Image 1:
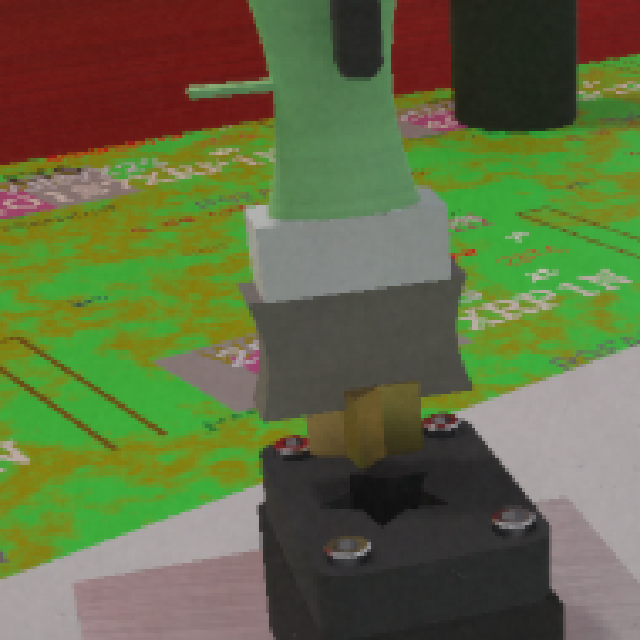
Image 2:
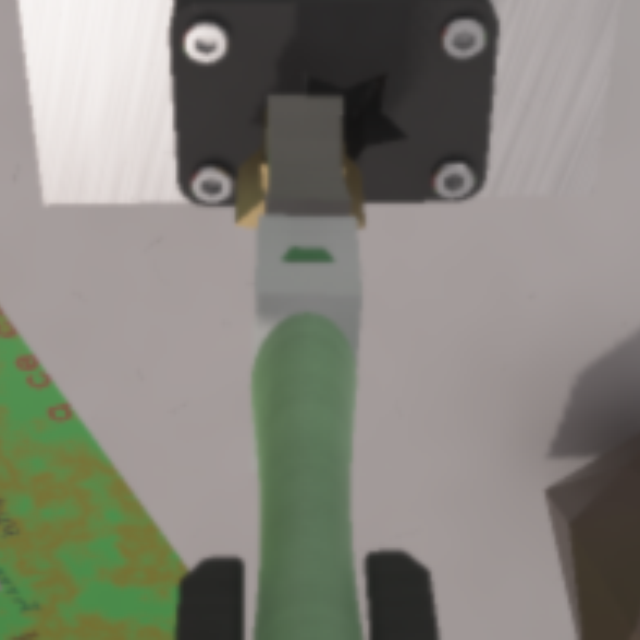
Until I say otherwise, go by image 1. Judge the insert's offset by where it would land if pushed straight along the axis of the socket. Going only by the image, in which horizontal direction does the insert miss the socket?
Leftward
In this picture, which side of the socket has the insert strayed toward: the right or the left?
It has strayed toward the left.
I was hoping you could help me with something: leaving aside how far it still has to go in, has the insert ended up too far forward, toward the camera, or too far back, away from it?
back
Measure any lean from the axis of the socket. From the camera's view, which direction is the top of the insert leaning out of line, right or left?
Left
